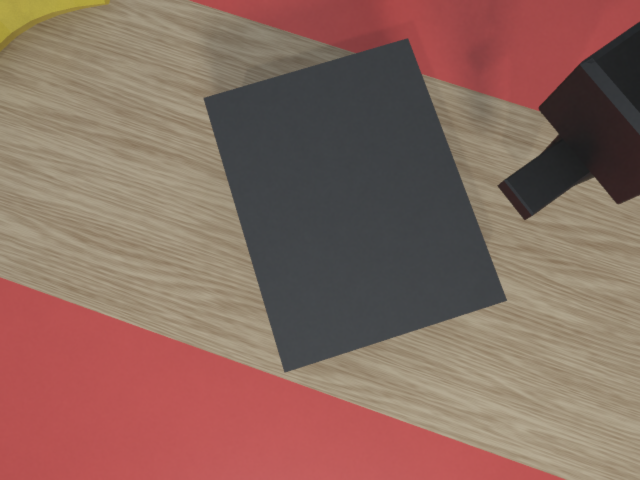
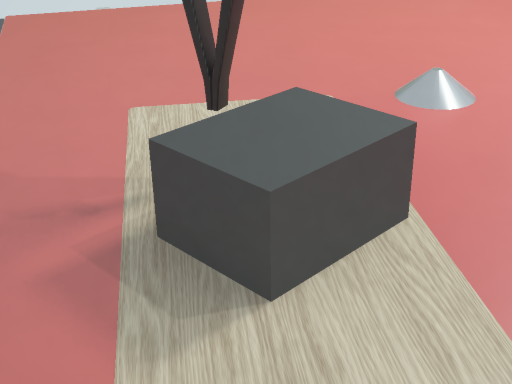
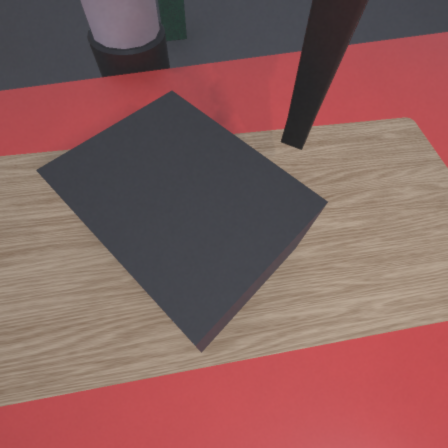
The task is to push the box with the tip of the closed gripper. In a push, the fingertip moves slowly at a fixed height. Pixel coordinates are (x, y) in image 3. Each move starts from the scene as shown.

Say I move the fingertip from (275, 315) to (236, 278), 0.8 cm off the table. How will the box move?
It slides along with almost no turn.

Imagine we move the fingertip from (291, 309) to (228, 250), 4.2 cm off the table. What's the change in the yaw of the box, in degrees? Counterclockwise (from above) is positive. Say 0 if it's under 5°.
0

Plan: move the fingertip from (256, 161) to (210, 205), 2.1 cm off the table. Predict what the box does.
It slides along with almost no turn.
